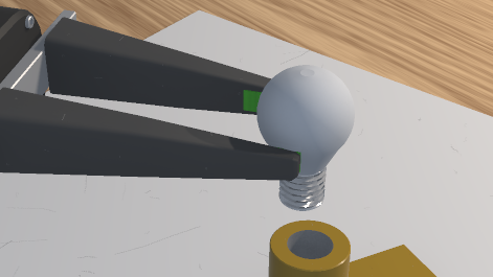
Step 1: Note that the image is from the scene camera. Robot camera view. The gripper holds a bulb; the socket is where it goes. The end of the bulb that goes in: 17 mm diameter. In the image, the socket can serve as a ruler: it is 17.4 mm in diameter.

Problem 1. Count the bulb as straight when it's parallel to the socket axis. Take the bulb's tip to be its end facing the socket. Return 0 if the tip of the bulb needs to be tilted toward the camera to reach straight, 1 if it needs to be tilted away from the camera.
0

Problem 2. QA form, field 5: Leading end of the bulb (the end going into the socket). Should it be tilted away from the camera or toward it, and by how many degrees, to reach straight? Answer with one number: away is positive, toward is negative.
-2°

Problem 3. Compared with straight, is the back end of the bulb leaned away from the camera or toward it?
Toward the camera

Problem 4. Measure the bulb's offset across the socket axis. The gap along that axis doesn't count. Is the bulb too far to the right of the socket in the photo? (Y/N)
N

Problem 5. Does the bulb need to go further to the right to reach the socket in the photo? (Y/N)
Y
